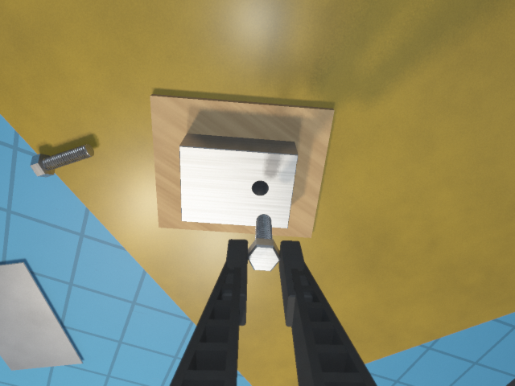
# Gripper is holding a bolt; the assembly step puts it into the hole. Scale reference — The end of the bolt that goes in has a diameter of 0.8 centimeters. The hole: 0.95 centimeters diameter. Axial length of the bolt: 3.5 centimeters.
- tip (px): [263, 220]
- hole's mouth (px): [260, 188]
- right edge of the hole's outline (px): [268, 188]
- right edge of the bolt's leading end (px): [271, 220]
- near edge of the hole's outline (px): [260, 180]
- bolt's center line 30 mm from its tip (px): [263, 252]
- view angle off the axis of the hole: 26°
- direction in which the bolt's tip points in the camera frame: [0.02, -0.40, 0.92]
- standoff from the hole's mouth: 22.4 mm
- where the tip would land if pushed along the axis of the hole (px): [263, 199]

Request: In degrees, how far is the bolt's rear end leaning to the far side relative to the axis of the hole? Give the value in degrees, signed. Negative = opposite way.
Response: -5

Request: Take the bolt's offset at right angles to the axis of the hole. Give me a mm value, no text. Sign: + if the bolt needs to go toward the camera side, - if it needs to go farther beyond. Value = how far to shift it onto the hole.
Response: 7.2

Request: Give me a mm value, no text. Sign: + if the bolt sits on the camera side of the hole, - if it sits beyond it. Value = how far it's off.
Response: -7.2
